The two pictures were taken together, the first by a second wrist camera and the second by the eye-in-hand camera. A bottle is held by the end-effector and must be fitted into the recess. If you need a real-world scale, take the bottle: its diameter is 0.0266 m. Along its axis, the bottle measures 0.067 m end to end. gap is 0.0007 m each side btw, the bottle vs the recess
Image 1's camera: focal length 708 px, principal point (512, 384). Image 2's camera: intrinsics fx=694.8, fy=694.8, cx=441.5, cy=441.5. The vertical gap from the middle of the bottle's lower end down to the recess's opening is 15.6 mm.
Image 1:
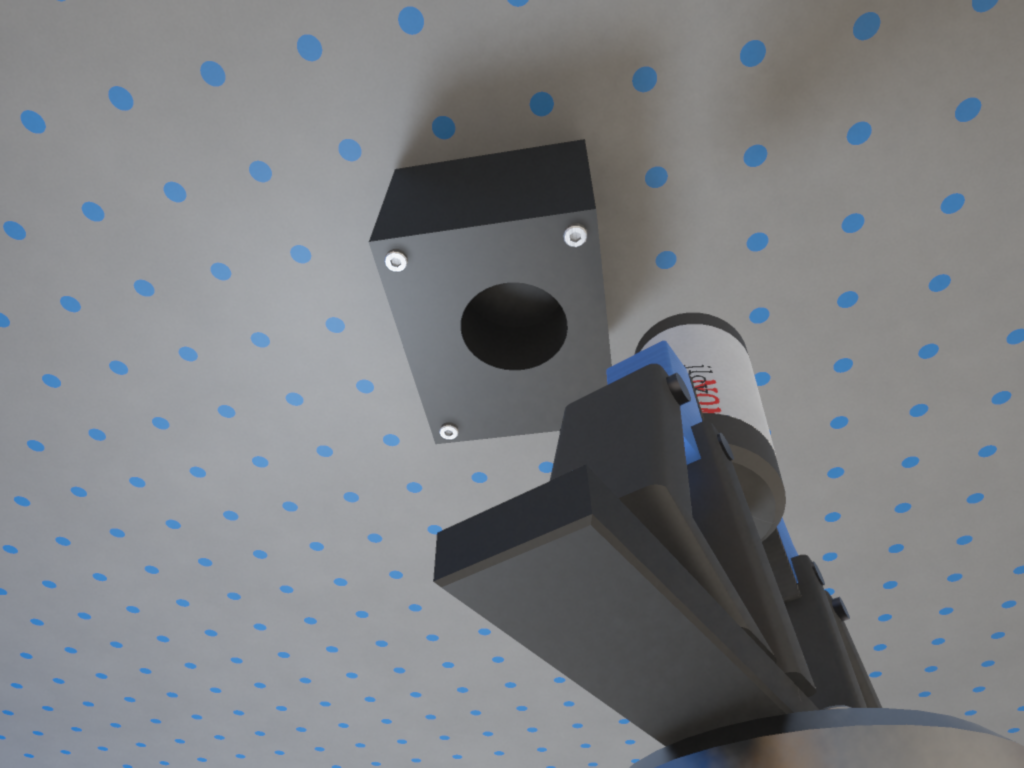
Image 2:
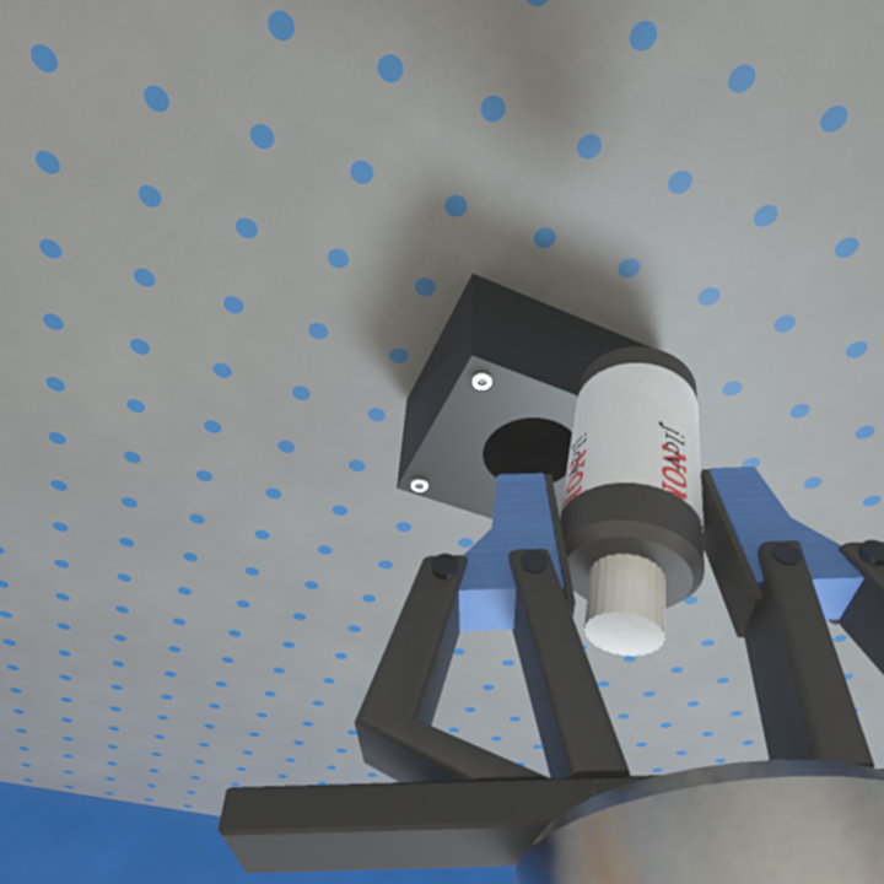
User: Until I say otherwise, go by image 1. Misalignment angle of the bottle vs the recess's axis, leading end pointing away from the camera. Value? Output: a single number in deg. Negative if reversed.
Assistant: 10

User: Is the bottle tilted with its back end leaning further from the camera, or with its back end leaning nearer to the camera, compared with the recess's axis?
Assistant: Nearer

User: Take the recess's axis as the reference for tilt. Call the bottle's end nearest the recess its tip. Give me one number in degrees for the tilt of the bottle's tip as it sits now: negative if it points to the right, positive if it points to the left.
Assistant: -6°

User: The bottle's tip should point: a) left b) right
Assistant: a
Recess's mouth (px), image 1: (514, 328)
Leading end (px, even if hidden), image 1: (689, 358)
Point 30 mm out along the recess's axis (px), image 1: (511, 404)
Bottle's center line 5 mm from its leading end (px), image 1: (690, 369)
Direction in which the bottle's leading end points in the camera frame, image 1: [0.15, -0.51, 0.84]
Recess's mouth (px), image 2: (530, 454)
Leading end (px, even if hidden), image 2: (636, 387)
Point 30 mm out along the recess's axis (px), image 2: (537, 534)
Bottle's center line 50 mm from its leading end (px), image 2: (628, 555)
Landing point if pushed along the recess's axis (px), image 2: (626, 349)
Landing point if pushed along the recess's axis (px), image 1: (678, 321)
